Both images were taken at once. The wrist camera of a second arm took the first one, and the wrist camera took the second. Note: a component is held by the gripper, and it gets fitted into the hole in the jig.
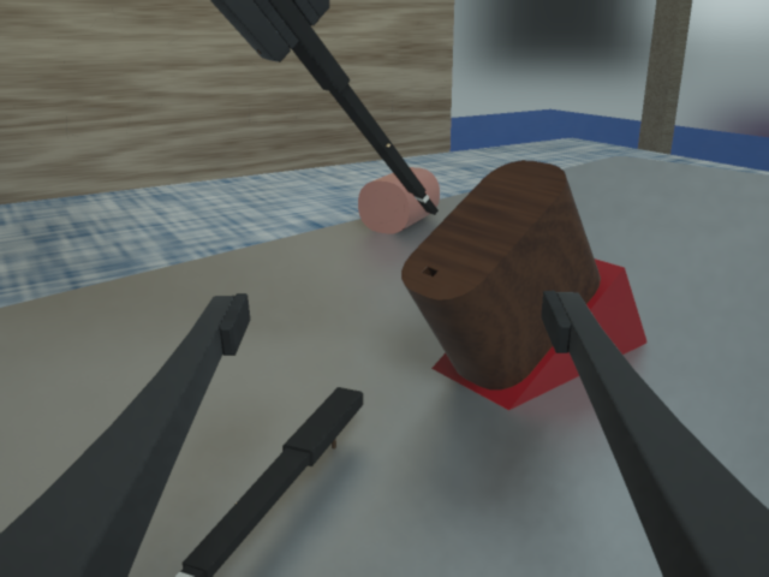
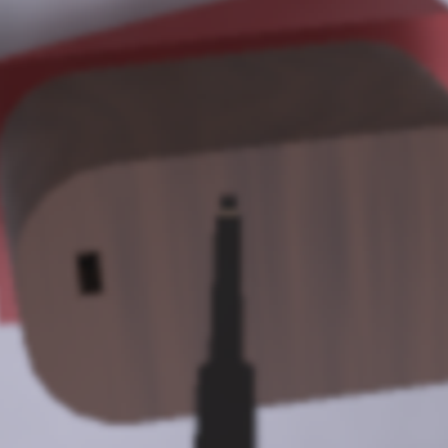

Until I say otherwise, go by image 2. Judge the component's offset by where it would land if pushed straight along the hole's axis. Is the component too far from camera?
No
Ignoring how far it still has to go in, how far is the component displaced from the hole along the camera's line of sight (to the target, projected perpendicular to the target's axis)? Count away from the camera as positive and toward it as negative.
-3 mm
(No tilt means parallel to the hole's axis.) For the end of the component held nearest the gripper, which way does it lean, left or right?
left
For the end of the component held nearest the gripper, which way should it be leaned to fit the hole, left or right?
right
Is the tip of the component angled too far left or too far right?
Too far right
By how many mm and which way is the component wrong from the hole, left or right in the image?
14 mm right
